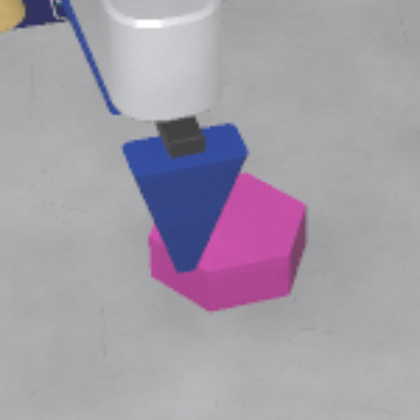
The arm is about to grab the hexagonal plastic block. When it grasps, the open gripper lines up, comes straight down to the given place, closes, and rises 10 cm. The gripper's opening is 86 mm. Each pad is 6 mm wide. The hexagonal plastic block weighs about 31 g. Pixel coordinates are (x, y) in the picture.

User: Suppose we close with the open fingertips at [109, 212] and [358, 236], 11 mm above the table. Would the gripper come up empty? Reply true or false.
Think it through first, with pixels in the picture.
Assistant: Way in: clear.
The fingers overlap it by 6 mm from their tips.
Width at the pads: 47 mm
Once gripped, the pads press on it head-on.
Weight: about 31 g
Center of mass: [228, 240], 6 mm horizontally from the middle of where it's gripped
The pads can hold that.
Answer: false
